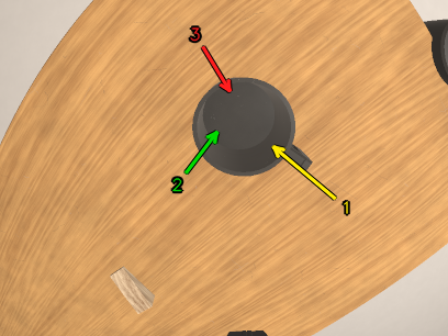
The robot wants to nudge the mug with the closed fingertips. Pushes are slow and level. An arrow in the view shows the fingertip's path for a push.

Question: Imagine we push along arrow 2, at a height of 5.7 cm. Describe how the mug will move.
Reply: It slides, and turns clockwise by about 20° (seen from above).

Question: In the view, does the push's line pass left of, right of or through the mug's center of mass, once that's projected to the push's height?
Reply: Left of it

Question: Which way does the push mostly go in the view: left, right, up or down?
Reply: up

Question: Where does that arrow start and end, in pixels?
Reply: From (186, 172) to (216, 132)
